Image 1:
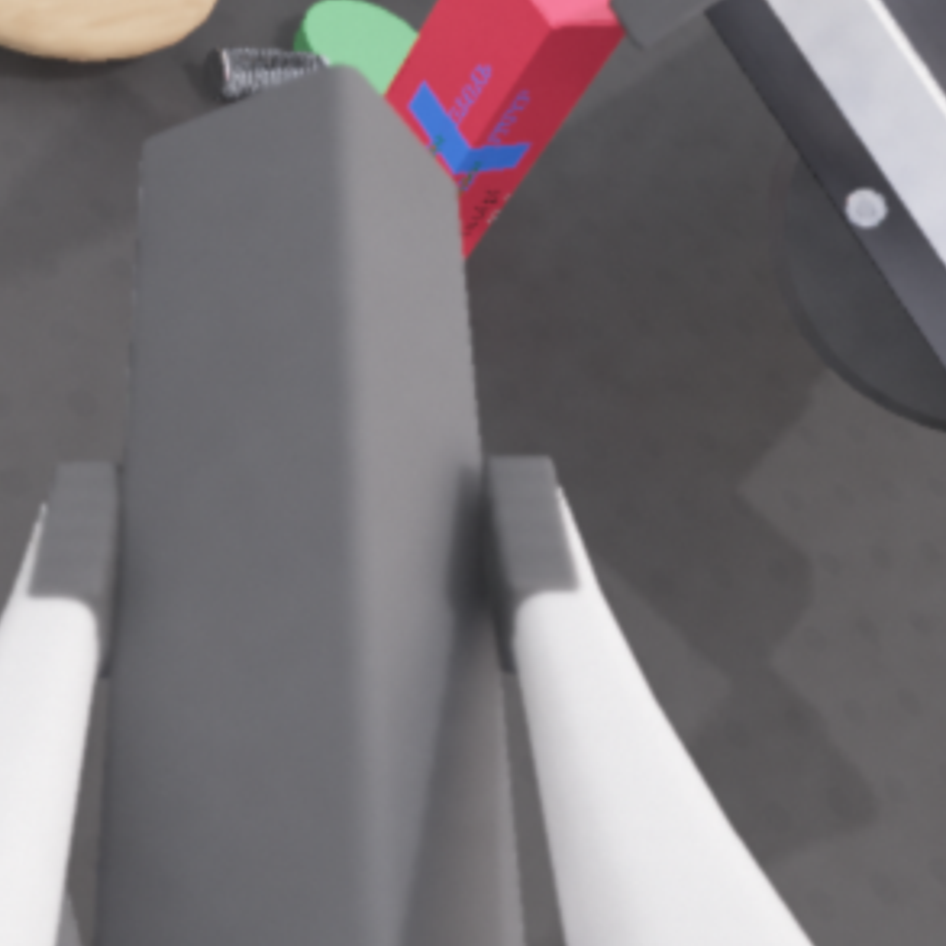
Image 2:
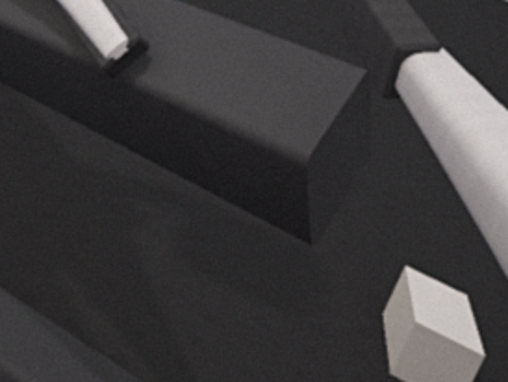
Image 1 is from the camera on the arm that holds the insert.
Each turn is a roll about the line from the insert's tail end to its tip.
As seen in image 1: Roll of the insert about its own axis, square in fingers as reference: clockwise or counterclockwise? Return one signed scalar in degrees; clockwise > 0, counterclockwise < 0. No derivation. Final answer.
-30

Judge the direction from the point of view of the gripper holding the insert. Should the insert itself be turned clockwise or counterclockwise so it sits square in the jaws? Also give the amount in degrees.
Clockwise, 30°

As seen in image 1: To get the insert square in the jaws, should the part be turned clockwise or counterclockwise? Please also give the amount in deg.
Clockwise, 30°

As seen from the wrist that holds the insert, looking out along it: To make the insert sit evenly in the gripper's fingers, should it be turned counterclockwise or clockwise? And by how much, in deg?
Clockwise, 30°
